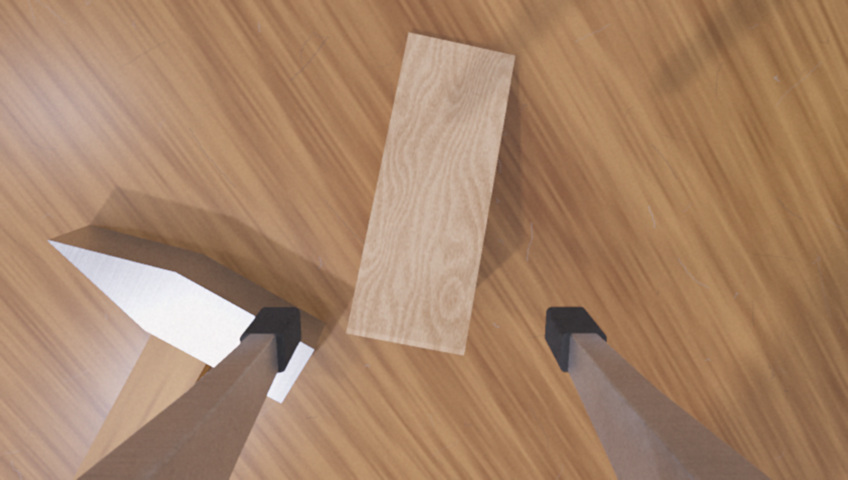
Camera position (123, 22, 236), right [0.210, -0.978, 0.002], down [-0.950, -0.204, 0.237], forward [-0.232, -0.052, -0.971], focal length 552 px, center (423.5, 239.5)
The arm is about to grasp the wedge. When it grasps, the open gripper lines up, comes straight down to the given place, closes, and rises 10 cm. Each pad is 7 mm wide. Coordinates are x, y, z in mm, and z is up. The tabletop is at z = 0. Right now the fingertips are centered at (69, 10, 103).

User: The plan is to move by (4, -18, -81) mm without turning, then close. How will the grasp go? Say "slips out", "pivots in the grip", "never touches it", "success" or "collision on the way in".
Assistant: collision on the way in
